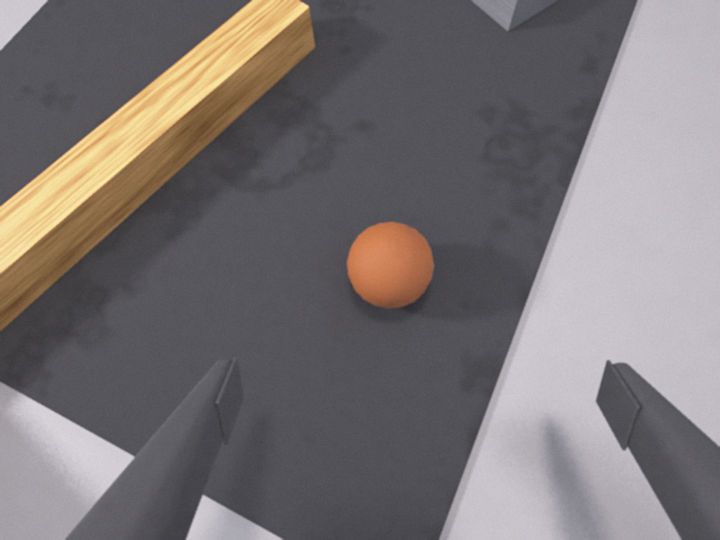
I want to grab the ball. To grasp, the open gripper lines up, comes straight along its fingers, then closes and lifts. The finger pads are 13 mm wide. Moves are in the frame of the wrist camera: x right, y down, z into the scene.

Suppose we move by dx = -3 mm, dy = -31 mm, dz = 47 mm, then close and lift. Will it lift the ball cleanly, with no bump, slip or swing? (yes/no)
yes

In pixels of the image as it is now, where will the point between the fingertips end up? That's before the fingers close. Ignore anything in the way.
(394, 258)

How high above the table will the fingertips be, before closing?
19 mm
